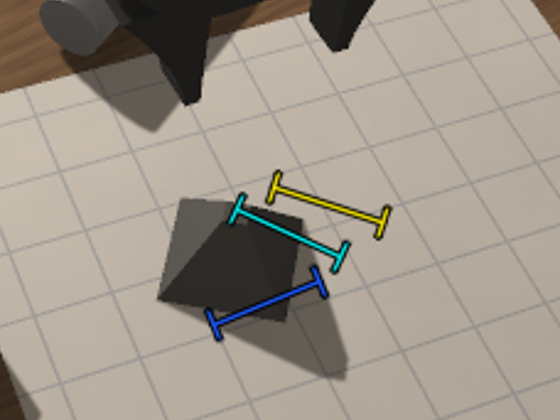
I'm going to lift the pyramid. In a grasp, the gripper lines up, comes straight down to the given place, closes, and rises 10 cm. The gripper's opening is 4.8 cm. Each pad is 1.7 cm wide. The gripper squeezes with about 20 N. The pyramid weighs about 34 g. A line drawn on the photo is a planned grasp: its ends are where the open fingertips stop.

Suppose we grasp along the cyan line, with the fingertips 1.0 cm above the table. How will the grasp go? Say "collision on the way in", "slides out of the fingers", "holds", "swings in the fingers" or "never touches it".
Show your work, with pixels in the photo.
Open fingertips: (236, 209) and (340, 257)
Way in: a finger hits the pyramid at (229, 202).
Answer: collision on the way in
